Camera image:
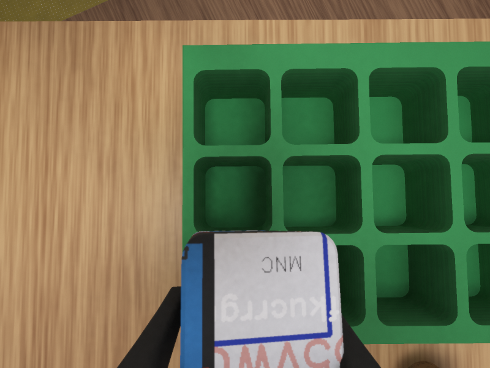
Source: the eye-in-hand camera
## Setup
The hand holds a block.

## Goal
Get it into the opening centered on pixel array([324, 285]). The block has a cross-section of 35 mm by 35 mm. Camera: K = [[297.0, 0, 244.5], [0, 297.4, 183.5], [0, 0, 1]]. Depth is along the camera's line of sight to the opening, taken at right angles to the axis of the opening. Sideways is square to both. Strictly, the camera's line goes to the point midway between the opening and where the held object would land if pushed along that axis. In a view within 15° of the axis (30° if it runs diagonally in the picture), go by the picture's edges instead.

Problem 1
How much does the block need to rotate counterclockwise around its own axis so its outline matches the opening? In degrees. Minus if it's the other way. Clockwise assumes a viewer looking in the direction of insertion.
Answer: 0

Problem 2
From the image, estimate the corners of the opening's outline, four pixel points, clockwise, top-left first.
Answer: [284, 245], [363, 245], [366, 326], [285, 327]

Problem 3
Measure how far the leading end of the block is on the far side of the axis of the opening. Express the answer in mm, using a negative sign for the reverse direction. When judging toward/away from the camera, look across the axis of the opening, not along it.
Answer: -24

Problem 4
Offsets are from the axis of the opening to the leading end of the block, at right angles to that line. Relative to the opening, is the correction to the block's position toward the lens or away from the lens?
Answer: Away from the lens

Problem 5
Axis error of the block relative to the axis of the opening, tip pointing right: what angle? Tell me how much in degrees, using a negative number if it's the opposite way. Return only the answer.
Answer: -11

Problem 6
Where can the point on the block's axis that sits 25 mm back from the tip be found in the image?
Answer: [237, 281]

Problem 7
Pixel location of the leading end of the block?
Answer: [229, 271]

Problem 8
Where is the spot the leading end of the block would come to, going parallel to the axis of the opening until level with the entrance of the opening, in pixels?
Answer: [230, 267]

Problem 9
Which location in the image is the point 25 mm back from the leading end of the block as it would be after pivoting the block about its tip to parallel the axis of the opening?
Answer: [225, 288]

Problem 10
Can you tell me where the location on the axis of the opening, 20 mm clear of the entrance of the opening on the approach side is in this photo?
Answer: [338, 300]

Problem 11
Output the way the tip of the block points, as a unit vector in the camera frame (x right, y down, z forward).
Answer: [-0.16, 0.15, 0.98]

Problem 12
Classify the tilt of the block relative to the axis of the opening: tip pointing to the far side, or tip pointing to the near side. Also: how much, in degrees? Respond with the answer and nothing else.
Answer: Far side, 1 degree
